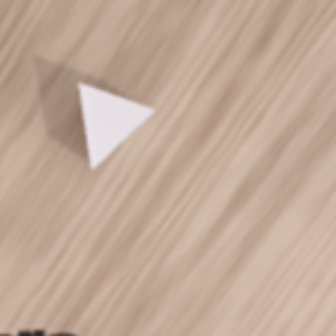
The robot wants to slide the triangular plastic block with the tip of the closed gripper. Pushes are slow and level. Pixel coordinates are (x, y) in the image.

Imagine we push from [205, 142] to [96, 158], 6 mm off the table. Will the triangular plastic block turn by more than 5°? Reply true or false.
true

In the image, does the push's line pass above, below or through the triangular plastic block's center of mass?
Below it

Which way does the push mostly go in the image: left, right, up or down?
left
